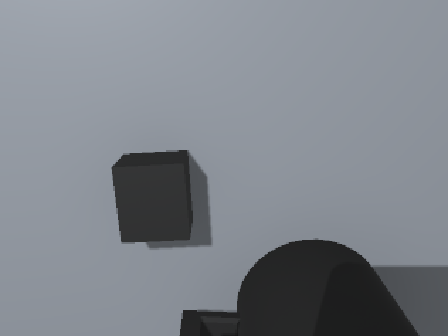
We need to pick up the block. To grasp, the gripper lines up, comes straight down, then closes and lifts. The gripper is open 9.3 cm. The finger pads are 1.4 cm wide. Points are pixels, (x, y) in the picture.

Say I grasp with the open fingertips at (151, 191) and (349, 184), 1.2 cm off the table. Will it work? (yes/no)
no
